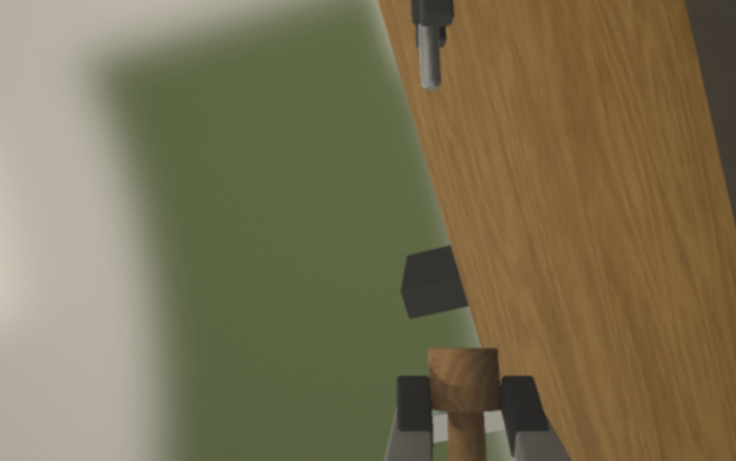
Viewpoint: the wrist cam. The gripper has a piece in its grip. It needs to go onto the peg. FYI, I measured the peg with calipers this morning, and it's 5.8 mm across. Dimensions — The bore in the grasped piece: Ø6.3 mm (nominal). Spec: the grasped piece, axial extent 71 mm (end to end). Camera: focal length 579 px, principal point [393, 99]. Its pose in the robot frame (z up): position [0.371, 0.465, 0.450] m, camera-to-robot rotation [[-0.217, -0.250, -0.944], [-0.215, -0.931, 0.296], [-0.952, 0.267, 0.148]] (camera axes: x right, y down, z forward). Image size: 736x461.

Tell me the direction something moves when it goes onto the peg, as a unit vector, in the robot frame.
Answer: [0.00, 0.98, -0.19]
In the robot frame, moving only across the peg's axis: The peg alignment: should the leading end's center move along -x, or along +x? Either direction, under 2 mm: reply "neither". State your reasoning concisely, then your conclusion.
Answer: Move right ≈ -4.2 mm, along [-0.13, -0.18, -0.97]
Move to the far side ≈ 4.6 mm, along [-0.99, 0.02, 0.12]
x: -4.2 × -0.13 + 4.6 × -0.99 = -4.0 mm
Answer: -x
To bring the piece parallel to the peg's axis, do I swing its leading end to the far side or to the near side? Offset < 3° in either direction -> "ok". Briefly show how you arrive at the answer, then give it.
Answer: Leading end at [462, 348]
20 mm back along its center line: [466, 443]
If it were straight, that would be at [468, 440]
The difference has a component of 4.0 px to the near side
At about 1.34 px/mm, that's 4.0 / 1.34 = 3.0 mm
Its back end leans asin(3.0 / 20) = 9° that way, so its leading end points to the far side
Answer: near side
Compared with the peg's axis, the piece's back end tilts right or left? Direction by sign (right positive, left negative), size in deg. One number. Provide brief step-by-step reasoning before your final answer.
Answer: Leading end at [462, 348]
20 mm back along its center line: [466, 443]
If it were straight, that would be at [468, 440]
The difference has a component of 2.0 px left
At about 4.36 px/mm, that's 2.0 / 4.36 = 0.5 mm
Its back end leans asin(0.5 / 20) = 1° that way, so its leading end points right
Answer: -1
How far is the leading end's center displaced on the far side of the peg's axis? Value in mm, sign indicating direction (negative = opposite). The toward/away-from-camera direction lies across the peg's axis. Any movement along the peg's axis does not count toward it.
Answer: -4.6
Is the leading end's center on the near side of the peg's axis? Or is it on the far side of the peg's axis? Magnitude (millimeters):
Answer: 4.6 mm to the near side
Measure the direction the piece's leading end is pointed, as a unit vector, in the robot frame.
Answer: [-0.15, 0.97, -0.19]
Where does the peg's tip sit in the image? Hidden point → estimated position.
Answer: [431, 88]
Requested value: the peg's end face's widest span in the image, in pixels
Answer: 13
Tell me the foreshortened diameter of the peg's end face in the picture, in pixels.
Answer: 4
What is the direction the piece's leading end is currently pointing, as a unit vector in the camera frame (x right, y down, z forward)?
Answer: [0.00, -0.92, 0.40]
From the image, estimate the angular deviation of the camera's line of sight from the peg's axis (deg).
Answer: 74
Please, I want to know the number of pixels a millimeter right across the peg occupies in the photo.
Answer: 3.6
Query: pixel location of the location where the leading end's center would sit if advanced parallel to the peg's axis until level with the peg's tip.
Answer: [446, 82]
